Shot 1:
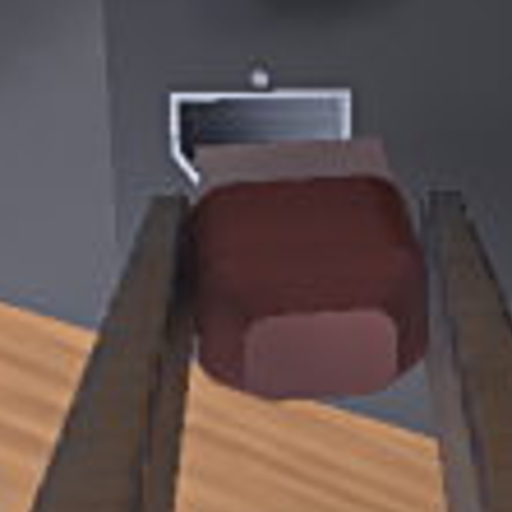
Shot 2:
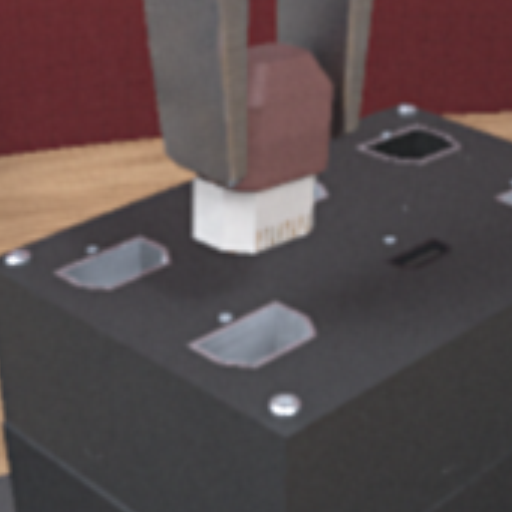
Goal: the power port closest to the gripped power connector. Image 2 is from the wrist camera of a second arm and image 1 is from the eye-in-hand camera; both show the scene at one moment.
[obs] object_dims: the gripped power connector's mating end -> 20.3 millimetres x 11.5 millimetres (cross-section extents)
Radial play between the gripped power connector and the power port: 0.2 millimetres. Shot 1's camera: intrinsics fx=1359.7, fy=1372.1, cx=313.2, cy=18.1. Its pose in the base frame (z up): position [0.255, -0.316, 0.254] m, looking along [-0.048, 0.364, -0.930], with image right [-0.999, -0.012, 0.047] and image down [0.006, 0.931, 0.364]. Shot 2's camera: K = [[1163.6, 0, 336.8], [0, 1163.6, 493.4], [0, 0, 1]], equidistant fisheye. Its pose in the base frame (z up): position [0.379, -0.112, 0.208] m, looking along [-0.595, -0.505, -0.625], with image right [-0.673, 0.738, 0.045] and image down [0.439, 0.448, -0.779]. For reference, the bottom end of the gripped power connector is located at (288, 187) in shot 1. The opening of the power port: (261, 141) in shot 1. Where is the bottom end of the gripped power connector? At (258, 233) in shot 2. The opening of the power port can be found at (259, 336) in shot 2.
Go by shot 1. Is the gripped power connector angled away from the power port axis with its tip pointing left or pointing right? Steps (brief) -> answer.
Tip at (288, 187)
30 mm back along its center line: (318, 340)
If it were straight, that would be at (298, 344)
The difference has a component of 19.4 px right
At about 10.86 px/mm, that's 19.4 / 10.86 = 1.8 mm
Its tail end leans asin(1.8 / 30) = 3° that way, so its tip points left
Final answer: left
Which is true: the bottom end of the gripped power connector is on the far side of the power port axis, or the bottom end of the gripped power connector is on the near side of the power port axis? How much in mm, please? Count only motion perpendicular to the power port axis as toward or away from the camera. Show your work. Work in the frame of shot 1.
Shot 1: tip at (288, 187), power port at (261, 141)
Shot 2: tip at (258, 233), power port at (259, 336)
Let g be the gap along the axis, d the offset away from shot 1's camera, and s the offset to the right in shot 1
s ≈ 3.1 mm
In shot 1 it looks 5.2 mm out along the axis: 0.45 g + 0.9 d - 0.02 s = 5.2
In shot 2 it looks 18.2 mm out along the axis: 0.86 g - 0.35 d + 0.38 s = 18.2
Solving: g = 18.4 mm, d = -3.4 mm
Final answer: 3.4 mm to the near side
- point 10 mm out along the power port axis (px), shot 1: (262, 179)
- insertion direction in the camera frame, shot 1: [-0.05, -0.36, 0.93]
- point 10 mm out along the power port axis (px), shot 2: (260, 287)
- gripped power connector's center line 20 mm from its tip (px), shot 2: (264, 124)
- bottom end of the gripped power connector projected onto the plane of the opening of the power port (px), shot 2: (257, 323)
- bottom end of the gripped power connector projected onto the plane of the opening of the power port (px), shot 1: (284, 116)
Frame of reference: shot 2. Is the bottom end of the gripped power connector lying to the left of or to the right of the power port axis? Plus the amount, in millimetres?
0.3 mm left
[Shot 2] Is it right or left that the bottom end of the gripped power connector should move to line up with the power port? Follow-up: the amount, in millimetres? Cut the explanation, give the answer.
0.3 mm right
